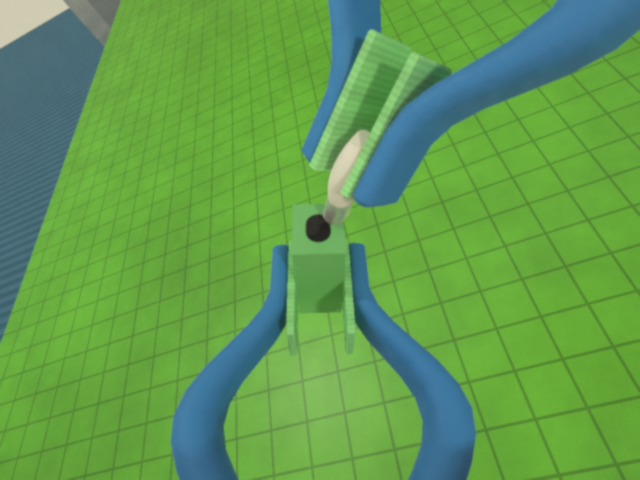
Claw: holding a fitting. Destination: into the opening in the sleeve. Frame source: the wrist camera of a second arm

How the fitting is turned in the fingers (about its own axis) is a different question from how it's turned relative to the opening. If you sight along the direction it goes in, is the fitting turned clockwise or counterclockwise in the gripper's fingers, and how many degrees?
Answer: Counterclockwise, 18 degrees

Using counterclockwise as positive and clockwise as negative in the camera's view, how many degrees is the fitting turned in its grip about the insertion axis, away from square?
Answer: +18°

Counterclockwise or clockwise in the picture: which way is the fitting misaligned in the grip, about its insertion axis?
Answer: counterclockwise

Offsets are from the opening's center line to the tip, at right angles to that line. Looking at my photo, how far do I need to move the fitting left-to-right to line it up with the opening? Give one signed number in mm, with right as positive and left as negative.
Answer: -5.2 mm

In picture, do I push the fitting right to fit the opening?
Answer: No

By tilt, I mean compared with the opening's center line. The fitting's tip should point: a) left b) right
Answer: b

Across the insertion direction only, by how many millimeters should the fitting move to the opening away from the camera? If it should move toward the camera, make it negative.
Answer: -4.9 mm

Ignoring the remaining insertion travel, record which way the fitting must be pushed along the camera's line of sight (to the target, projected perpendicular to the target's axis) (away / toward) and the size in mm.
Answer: Toward, 4.9 mm

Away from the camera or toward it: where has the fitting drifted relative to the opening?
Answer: Away from it

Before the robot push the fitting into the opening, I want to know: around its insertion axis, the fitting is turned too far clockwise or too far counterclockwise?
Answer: Too far clockwise

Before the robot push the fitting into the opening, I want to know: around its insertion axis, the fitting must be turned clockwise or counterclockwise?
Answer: Counterclockwise

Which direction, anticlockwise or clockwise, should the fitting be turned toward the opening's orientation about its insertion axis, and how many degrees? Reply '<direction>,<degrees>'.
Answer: anticlockwise,35

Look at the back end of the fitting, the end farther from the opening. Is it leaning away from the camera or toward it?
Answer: Toward it
